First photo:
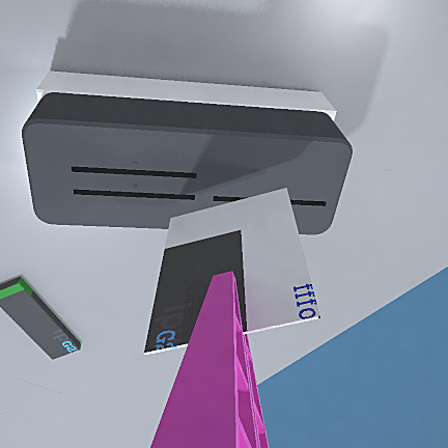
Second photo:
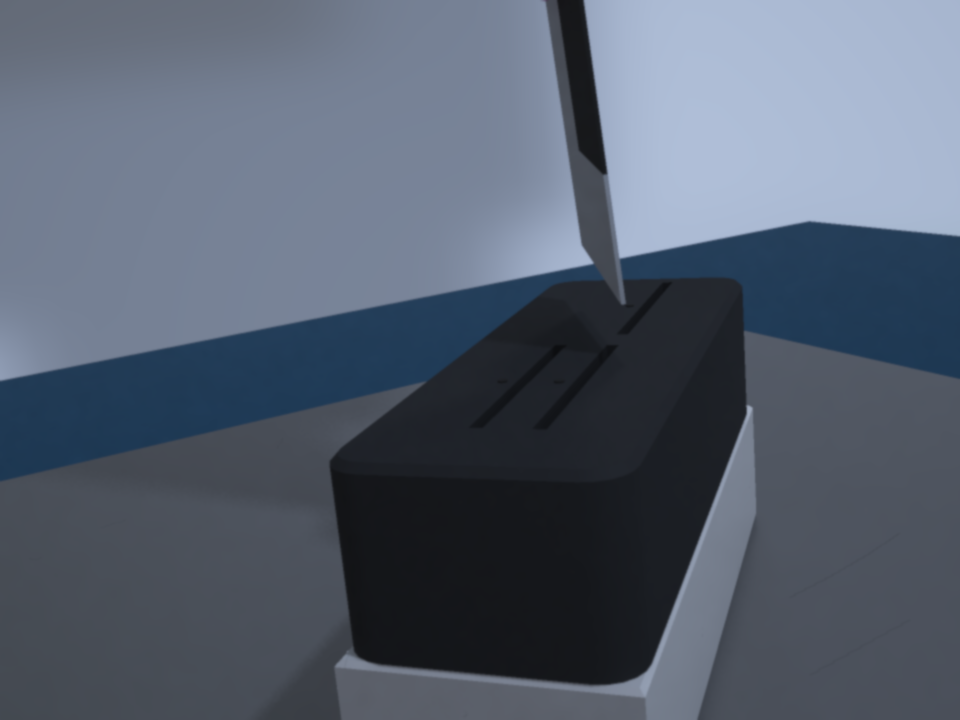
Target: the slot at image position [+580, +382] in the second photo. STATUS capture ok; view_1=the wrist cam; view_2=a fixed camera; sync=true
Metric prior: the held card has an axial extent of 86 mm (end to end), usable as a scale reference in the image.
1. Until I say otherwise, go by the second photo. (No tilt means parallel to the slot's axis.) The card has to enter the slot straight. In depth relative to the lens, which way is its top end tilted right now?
Toward the lens
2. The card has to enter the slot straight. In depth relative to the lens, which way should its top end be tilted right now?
Away from the lens
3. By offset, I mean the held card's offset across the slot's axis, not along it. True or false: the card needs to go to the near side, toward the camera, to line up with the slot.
True
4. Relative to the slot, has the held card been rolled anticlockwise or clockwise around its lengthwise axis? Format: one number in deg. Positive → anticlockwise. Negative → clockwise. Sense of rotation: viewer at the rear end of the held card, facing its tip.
22
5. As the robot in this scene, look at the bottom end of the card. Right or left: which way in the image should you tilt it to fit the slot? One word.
left
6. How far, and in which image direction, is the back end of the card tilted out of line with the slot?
4° to the left
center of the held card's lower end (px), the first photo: [227, 203]
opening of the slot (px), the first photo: [135, 194]
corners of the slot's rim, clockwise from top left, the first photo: [73, 189], [195, 195], [194, 200], [73, 194]
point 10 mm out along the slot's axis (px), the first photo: [133, 205]
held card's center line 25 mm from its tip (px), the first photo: [228, 232]
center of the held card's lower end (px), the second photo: [601, 272]
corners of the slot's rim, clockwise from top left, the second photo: [606, 344], [619, 344], [546, 429], [531, 429]
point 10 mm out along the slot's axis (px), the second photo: [576, 331]
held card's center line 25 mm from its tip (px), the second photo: [585, 160]
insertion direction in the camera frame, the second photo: [0.09, 0.96, 0.25]
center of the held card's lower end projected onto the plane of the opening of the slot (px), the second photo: [605, 329]
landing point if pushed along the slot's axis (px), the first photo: [224, 189]
